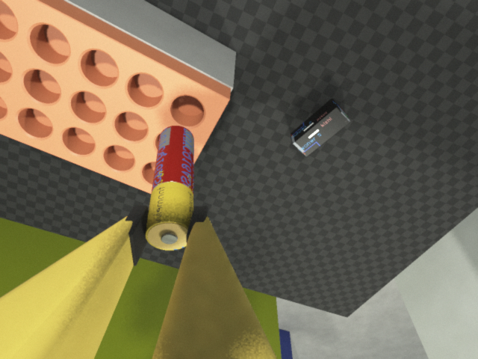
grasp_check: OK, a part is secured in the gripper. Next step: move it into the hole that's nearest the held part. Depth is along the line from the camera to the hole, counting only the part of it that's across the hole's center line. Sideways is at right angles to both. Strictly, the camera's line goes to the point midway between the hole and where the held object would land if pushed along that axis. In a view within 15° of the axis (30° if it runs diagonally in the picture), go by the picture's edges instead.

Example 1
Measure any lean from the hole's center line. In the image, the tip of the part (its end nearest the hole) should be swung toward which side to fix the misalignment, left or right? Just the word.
right
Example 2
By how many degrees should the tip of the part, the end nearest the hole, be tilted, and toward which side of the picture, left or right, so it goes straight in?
8° to the right
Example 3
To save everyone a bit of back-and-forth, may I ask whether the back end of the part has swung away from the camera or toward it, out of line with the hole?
Away
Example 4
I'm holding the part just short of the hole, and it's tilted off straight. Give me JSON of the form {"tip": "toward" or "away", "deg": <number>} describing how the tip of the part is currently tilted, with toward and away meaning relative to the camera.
{"tip": "toward", "deg": 3}
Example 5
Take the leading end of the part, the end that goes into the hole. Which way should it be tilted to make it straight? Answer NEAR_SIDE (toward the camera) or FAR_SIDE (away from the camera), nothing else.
FAR_SIDE
